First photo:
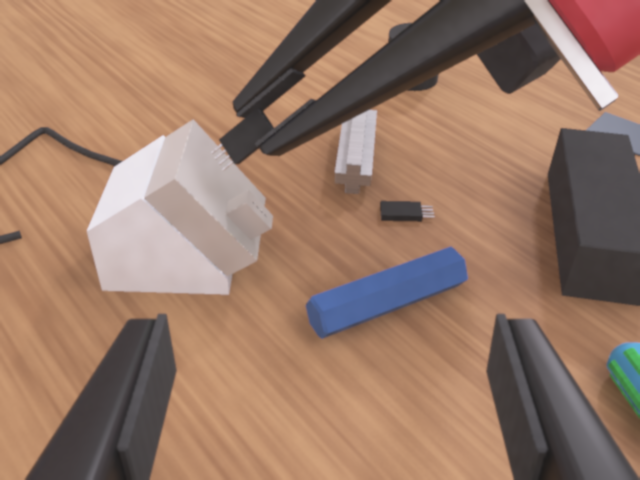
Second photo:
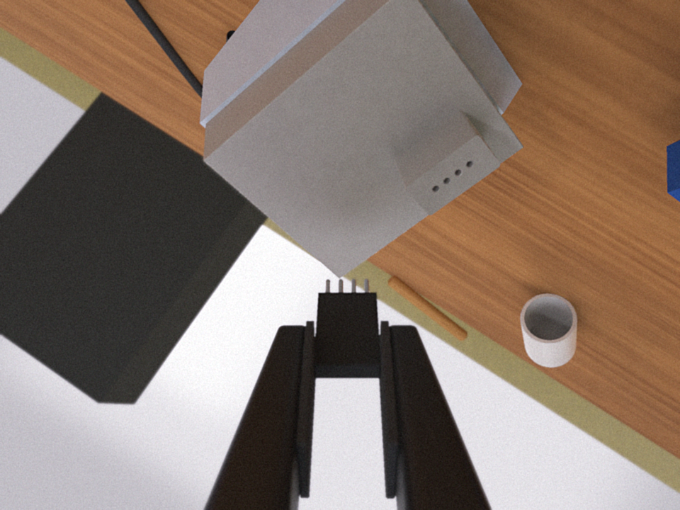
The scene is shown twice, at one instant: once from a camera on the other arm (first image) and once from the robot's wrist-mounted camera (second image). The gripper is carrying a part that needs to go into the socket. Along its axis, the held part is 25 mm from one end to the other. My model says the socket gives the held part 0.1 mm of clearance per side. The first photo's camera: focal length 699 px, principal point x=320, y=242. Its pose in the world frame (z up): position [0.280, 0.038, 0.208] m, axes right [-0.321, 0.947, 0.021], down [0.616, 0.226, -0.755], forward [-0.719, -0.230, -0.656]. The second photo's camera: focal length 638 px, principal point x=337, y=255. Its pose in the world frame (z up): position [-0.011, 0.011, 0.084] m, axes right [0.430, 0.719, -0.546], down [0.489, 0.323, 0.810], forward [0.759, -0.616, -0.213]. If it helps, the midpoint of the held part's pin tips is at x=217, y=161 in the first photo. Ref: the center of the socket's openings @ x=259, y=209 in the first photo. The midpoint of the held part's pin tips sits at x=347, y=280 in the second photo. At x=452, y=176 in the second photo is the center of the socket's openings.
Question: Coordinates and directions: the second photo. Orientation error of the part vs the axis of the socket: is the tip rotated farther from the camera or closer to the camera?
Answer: Farther
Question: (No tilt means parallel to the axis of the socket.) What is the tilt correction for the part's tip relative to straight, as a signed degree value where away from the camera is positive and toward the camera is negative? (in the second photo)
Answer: -5°
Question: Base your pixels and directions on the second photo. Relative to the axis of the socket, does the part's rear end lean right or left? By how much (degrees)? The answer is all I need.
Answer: Left, 7°
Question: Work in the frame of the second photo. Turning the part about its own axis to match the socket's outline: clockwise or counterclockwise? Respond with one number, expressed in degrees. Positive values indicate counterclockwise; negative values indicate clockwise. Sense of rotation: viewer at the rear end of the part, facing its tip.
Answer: 39
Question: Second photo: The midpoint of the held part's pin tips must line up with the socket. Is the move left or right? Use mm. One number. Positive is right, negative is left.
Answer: 25.6
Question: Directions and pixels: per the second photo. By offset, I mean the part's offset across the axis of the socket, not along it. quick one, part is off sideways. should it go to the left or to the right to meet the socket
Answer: to the right
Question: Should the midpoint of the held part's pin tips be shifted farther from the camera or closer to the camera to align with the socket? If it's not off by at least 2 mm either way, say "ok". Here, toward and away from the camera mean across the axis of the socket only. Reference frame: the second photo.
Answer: Closer
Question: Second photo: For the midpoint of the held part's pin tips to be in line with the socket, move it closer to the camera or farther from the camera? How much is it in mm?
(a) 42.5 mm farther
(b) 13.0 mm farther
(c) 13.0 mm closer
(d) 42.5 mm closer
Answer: c
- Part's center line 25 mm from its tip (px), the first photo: x=267, y=120
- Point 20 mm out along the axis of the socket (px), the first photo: x=300, y=186
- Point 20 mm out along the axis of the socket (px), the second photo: x=486, y=240
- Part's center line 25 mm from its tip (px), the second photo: x=347, y=371
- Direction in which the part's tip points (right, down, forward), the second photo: [0.01, -0.57, 0.82]
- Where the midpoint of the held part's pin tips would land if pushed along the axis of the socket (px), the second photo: x=345, y=272
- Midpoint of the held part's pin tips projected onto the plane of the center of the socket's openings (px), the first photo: x=211, y=164
